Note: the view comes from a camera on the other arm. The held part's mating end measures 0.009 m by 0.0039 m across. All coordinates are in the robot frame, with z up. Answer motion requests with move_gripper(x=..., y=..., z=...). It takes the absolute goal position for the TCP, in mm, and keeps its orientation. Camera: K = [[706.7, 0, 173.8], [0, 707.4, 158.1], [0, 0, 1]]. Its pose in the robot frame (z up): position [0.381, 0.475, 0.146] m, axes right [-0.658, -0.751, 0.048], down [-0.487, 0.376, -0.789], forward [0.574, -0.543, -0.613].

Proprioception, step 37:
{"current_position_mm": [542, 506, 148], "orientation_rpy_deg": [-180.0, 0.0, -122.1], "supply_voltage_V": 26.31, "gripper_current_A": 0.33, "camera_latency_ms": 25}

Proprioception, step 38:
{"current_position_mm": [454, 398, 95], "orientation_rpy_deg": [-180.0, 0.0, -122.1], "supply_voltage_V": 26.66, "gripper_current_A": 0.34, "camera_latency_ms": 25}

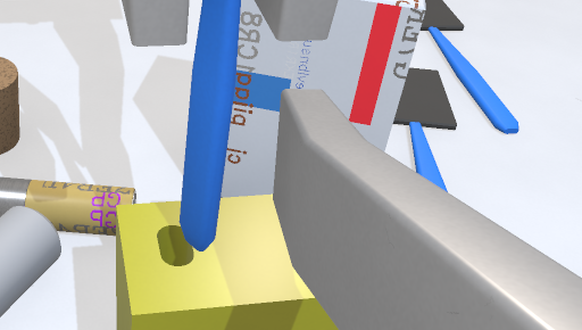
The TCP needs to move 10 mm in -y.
move_gripper(x=454, y=388, z=95)
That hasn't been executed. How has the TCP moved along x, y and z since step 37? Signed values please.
[-88, -108, -53]
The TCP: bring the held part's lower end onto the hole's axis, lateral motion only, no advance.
move_gripper(x=456, y=401, z=95)
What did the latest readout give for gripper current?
0.34 A
